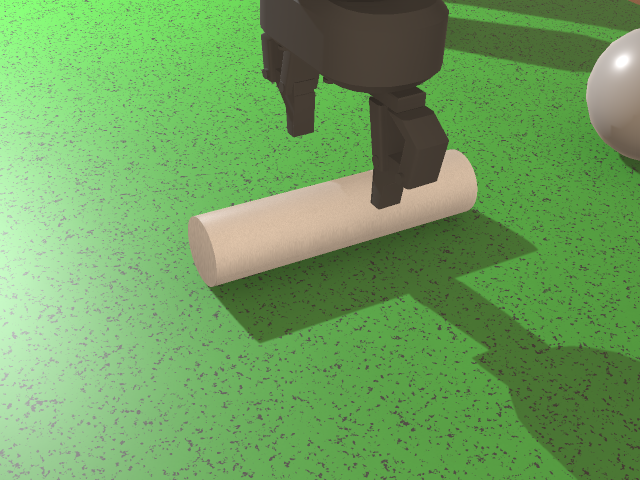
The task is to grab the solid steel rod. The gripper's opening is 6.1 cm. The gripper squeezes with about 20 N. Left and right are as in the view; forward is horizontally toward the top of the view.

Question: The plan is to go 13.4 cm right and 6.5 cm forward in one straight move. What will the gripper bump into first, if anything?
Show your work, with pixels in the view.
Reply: Path of the gripper's tip: (340, 165) to (612, 107)
Height above the table: 4.0 cm to 4.0 cm
Nothing is in the way.
Answer: Nothing
